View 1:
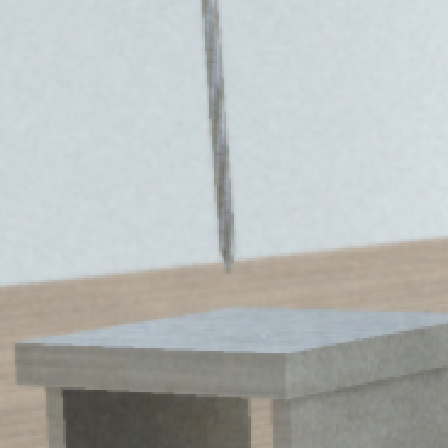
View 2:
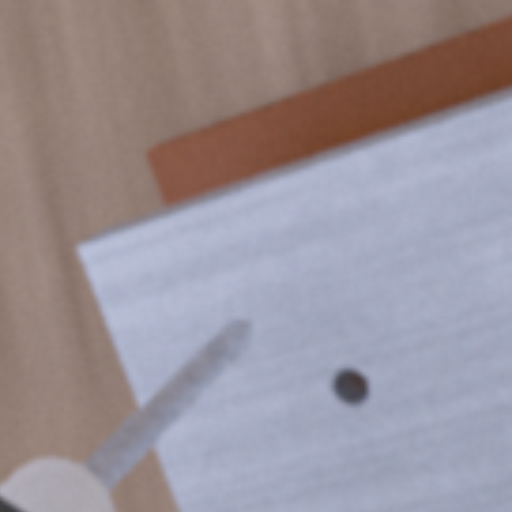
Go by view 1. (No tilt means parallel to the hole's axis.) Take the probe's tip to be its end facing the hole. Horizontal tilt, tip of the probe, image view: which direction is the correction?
Left
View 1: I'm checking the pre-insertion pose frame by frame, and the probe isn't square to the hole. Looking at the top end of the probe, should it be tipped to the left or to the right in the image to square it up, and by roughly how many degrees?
To the right, about 2°
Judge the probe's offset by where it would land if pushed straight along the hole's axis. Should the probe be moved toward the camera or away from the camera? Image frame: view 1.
away from the camera
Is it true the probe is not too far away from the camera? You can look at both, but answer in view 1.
Yes
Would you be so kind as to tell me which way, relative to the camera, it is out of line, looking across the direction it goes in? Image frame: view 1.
Toward the camera
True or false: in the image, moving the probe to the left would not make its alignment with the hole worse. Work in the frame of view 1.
False
